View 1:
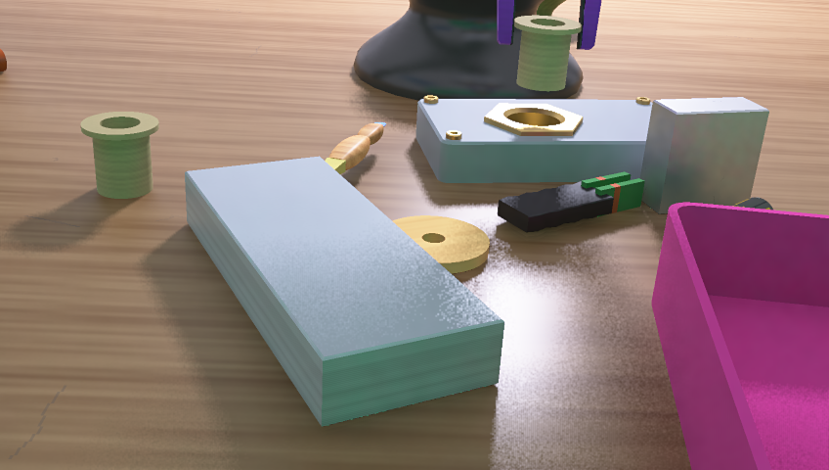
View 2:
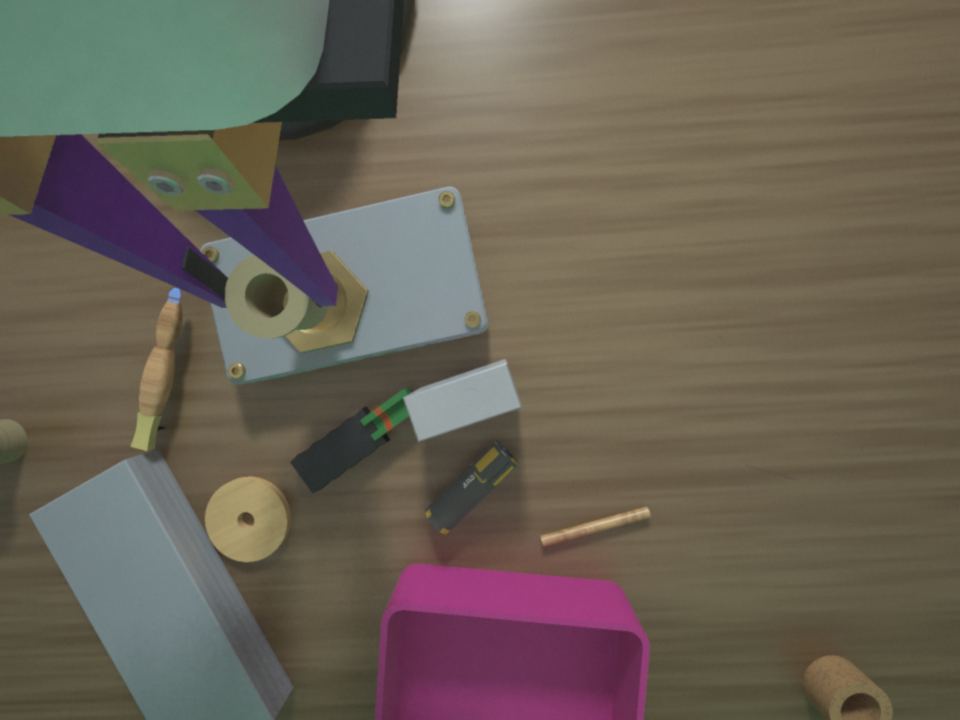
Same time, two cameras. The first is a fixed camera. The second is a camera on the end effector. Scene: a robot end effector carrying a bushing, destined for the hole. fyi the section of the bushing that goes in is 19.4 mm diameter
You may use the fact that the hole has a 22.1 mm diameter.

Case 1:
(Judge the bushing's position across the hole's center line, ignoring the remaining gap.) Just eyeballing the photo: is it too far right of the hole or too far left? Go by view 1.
It's too far right.

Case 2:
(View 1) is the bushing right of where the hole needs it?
yes

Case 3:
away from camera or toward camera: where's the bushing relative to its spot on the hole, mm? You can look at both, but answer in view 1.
toward camera, 1.7 mm

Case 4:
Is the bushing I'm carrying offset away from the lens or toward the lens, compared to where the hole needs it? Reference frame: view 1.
It's offset toward the lens.

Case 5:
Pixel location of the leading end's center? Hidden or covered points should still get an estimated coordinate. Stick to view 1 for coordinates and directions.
(540, 84)

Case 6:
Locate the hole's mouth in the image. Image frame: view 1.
(534, 116)

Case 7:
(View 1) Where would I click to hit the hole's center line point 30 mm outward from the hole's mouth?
(542, 43)

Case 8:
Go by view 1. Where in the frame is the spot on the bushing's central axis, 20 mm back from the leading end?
(546, 34)

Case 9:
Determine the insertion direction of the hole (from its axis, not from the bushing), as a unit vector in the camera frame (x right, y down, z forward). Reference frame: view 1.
[-0.06, 0.91, 0.42]

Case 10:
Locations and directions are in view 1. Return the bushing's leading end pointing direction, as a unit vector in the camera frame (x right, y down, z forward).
[-0.05, 0.91, 0.42]

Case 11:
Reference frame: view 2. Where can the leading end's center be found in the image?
(302, 303)

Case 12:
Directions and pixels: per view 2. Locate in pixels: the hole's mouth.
(315, 301)

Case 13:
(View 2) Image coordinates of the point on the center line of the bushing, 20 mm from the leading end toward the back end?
(274, 297)

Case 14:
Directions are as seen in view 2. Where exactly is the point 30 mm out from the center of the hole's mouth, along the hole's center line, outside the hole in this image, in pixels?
(277, 293)

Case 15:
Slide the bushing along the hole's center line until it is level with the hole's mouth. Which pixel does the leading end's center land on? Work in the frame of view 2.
(317, 306)

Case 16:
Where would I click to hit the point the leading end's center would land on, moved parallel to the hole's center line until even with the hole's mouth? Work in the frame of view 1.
(536, 117)
